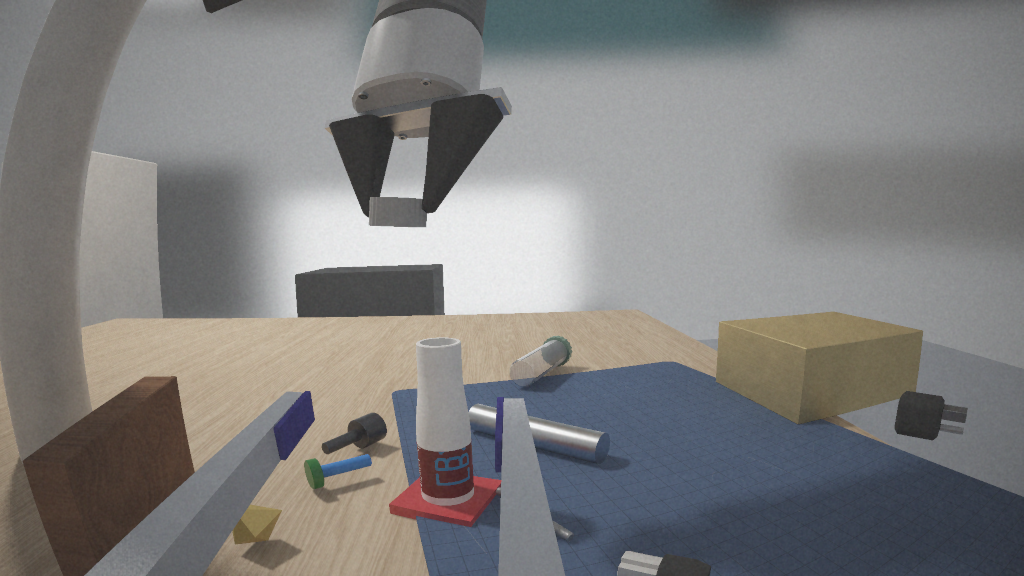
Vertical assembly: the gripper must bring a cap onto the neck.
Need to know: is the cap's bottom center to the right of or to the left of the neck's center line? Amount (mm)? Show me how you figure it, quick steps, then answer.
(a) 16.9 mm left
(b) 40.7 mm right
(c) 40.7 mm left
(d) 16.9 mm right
Bottom at (397, 226), neck at (438, 341)
Gap along the axis ≈ 53.9 mm
Pushed straight on, it lands at (402, 341)
Its miss has a component of 35.9 px to the left
Scale that way ≈ 2.13 px/mm
Offset = 35.9 / 2.13 = 16.9 mm
So: a
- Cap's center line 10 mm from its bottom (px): (398, 204)
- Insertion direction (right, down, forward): [0.02, 0.99, 0.10]
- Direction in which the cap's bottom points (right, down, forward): [-0.05, 0.99, 0.12]
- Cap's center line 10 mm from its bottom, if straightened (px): (397, 204)
